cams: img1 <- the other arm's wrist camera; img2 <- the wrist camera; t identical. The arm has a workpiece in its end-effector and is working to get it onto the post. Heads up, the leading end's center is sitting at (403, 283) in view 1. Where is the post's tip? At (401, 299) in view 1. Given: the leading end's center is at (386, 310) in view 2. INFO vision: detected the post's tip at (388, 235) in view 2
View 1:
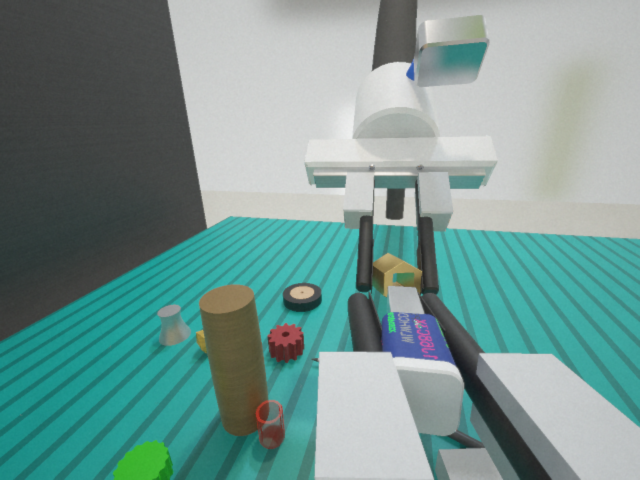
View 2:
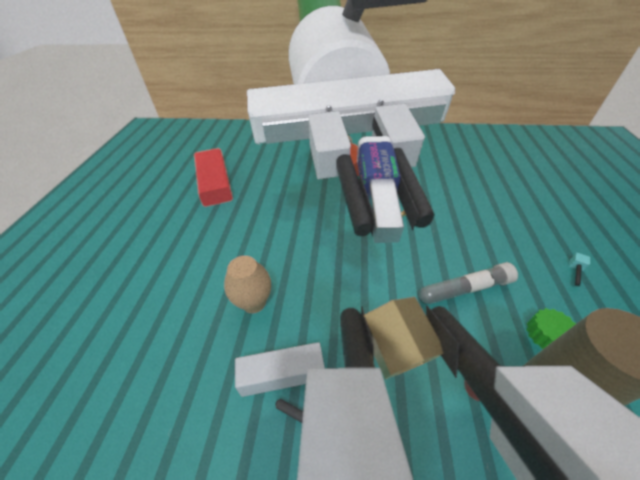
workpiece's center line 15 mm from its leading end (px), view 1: (392, 276)
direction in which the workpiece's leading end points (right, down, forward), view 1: [0.17, 0.15, -0.97]
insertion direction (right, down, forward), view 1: [-0.17, 0.23, -0.96]
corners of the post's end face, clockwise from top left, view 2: (376, 227), (404, 226), (399, 242), (373, 242)
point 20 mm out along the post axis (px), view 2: (394, 271)
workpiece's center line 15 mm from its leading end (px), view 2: (403, 344)
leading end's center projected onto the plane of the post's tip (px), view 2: (377, 242)
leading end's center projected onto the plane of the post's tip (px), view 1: (410, 312)
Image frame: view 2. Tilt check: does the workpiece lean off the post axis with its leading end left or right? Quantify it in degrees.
18 deg left
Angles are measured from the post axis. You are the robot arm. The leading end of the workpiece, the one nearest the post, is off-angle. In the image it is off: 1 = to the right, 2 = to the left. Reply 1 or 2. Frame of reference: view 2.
2
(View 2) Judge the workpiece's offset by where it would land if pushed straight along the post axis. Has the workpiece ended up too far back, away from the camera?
Yes
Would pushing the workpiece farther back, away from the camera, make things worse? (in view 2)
Yes
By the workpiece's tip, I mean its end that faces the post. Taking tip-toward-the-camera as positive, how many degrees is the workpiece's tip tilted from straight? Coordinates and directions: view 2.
9 degrees
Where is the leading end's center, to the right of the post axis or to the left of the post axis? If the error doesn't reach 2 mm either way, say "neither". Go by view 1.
right
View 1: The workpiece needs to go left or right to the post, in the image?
Left
